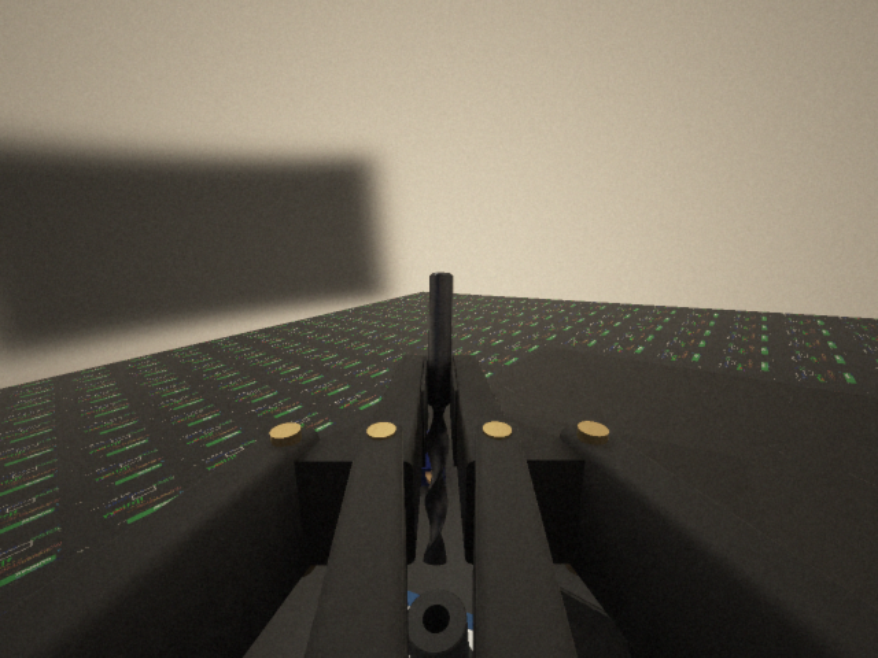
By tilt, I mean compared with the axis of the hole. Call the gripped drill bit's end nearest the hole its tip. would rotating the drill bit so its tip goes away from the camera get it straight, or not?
yes

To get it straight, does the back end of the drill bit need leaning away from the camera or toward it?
Toward the camera

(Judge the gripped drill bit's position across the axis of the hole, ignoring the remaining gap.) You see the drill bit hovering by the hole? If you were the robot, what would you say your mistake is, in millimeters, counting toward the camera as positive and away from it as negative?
-0.8 mm

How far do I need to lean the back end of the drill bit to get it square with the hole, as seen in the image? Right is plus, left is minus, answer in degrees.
-7.0°

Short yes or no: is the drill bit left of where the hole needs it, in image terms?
No

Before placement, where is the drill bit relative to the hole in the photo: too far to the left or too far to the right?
It's too far to the right.

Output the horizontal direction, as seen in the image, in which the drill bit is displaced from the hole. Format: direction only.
right
